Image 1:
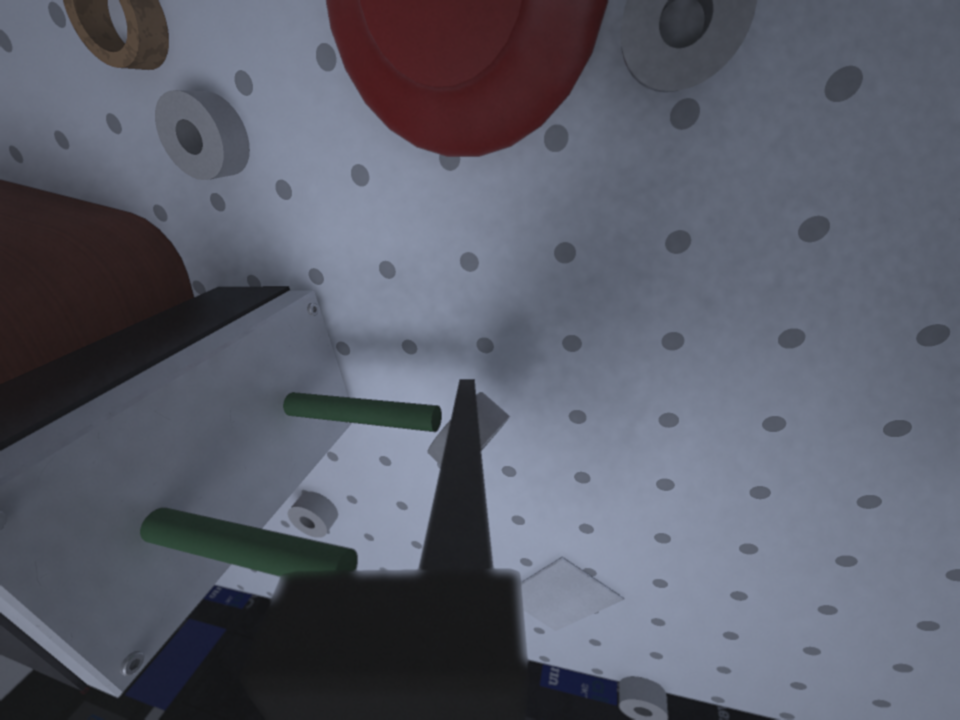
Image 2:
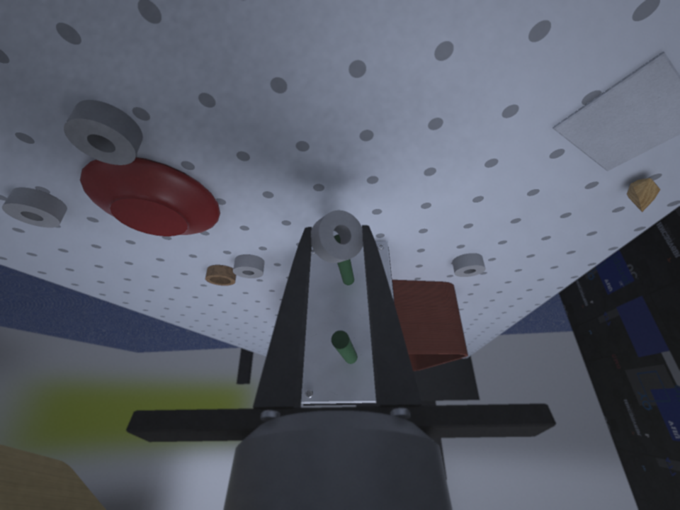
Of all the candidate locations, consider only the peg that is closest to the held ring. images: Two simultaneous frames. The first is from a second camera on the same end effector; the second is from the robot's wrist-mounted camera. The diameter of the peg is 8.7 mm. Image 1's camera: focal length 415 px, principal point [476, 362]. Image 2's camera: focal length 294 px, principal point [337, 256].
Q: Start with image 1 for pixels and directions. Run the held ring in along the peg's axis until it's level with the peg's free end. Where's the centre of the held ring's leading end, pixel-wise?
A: [431, 419]
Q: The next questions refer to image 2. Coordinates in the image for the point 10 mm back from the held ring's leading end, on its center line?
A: [341, 235]
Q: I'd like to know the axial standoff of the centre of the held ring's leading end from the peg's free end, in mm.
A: 8.0 mm
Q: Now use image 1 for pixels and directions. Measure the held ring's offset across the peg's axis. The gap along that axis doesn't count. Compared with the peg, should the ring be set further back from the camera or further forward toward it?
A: Further back
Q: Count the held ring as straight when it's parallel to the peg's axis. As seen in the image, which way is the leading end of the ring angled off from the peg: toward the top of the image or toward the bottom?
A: top
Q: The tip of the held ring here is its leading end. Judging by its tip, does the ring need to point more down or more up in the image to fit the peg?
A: down
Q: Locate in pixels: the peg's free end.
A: [436, 418]
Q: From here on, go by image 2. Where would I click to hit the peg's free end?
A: [338, 240]
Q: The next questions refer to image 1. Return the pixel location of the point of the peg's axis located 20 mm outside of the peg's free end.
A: [496, 424]
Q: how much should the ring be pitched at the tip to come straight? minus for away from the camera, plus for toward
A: -11°
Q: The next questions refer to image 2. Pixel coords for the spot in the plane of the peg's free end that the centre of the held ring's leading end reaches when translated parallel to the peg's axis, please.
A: [334, 246]
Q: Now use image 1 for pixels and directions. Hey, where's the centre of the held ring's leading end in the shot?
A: [455, 421]
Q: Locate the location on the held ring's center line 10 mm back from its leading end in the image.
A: [479, 444]
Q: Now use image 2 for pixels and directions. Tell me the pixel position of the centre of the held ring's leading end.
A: [332, 239]
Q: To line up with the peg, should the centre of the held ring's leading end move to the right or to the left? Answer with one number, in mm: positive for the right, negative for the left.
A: 3.2
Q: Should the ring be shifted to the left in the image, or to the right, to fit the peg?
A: It should be shifted to the right.
